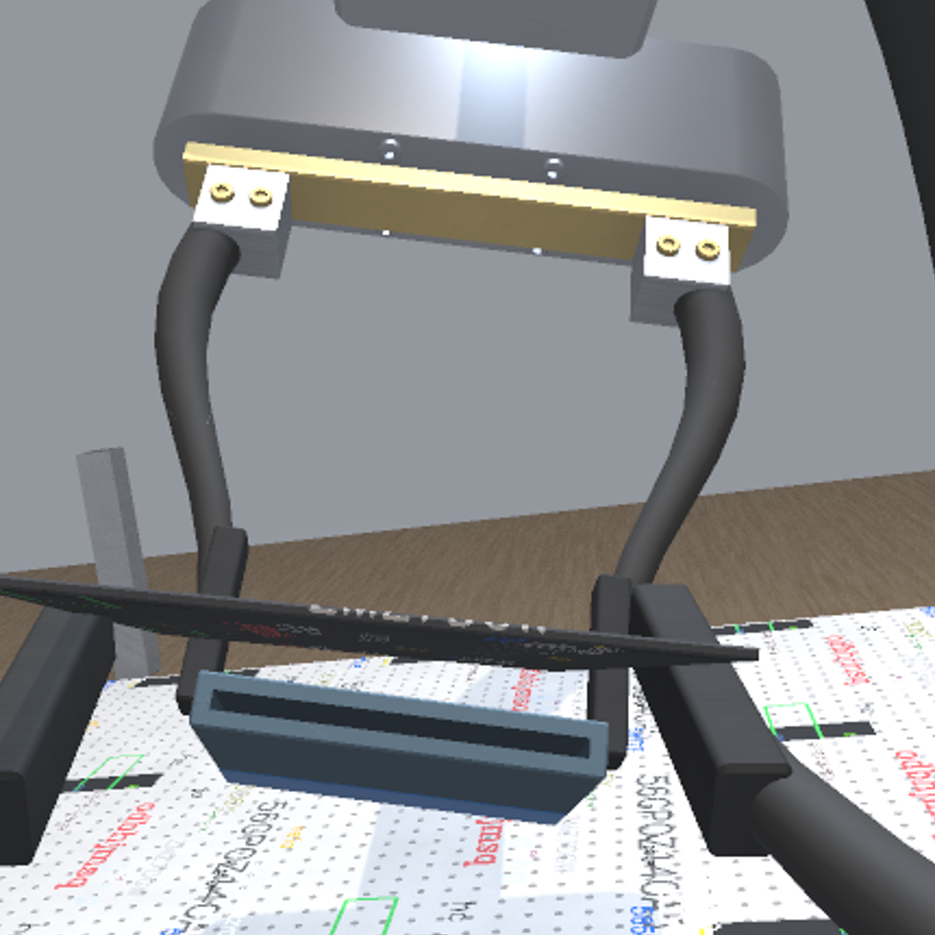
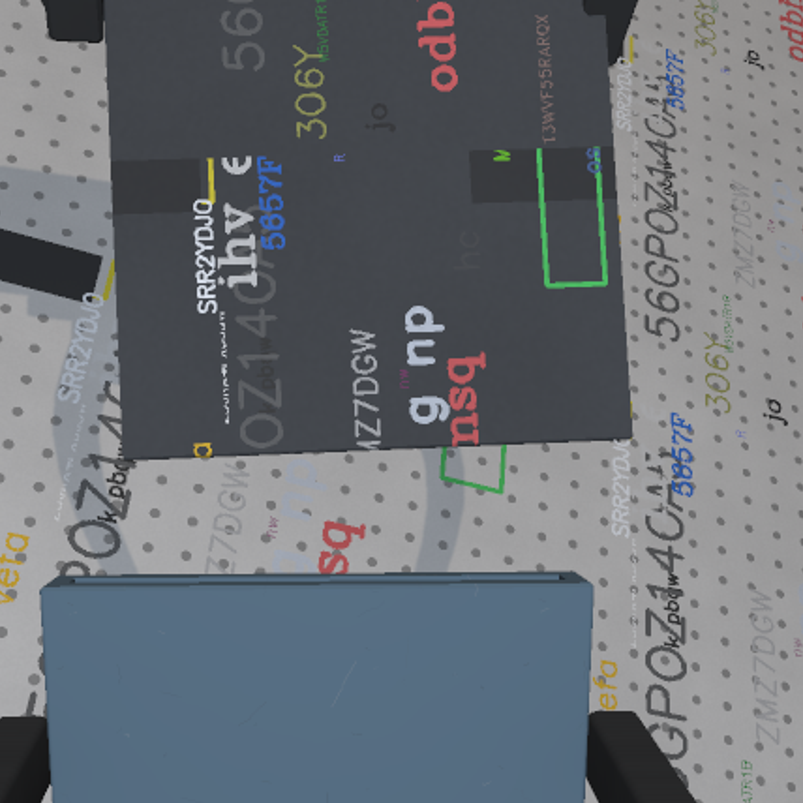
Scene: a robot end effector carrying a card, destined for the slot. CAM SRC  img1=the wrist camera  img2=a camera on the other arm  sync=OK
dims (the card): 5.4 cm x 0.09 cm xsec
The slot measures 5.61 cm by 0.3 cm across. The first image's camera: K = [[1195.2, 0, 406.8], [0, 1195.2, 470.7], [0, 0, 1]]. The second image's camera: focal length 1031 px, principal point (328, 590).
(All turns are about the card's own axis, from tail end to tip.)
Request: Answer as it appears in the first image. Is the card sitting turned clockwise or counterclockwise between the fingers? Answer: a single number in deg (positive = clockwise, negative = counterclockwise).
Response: 6
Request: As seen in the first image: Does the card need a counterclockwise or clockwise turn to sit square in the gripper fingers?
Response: Counterclockwise
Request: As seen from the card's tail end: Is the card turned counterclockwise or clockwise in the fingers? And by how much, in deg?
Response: Clockwise, 6°
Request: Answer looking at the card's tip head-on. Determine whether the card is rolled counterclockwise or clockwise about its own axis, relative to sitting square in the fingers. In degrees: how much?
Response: Counterclockwise, 6°
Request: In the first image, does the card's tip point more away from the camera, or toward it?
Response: Away
